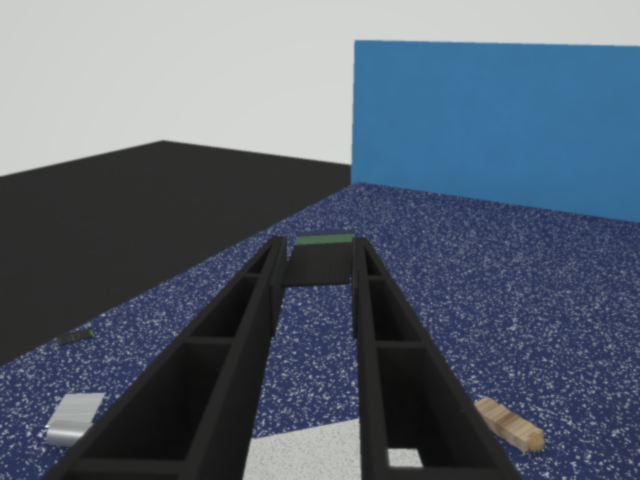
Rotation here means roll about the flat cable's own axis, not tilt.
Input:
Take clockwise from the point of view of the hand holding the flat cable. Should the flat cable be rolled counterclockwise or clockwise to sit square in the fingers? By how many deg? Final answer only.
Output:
6° clockwise
